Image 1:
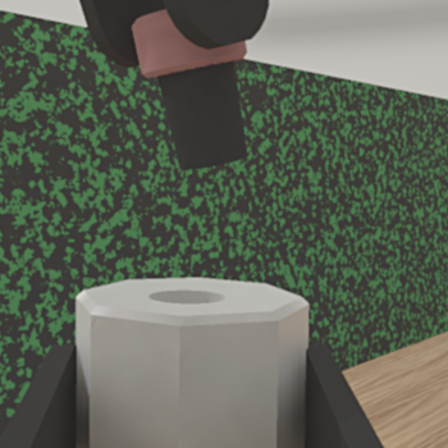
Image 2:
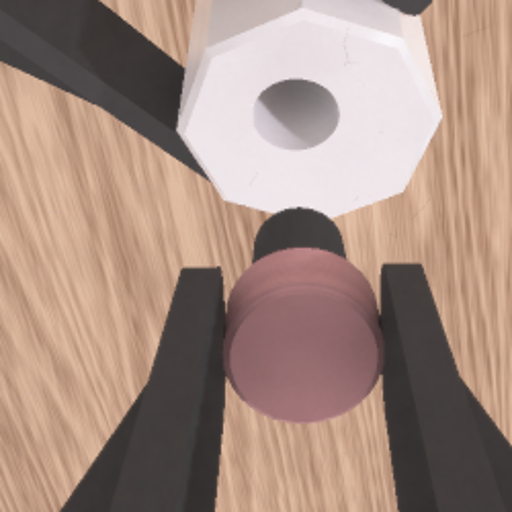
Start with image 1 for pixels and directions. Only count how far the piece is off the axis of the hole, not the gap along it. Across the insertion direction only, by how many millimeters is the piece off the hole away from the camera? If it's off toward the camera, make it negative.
+4.0 mm

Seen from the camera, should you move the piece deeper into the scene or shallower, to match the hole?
Shallower

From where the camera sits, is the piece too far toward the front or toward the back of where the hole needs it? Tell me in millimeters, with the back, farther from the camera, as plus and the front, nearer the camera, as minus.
+4.0 mm

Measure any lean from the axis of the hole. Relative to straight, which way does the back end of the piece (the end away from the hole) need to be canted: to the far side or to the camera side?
Far side

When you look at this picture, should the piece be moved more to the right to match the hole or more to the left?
left

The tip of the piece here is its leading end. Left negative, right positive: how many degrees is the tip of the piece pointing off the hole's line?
12°

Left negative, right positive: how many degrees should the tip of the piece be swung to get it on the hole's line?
-12°
